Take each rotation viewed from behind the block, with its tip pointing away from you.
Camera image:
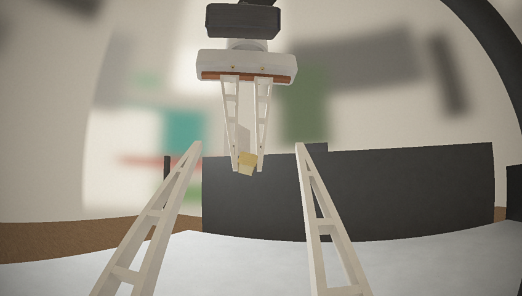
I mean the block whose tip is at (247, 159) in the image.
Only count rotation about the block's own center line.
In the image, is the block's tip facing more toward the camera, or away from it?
Toward
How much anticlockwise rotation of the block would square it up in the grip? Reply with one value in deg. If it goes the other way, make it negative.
-15
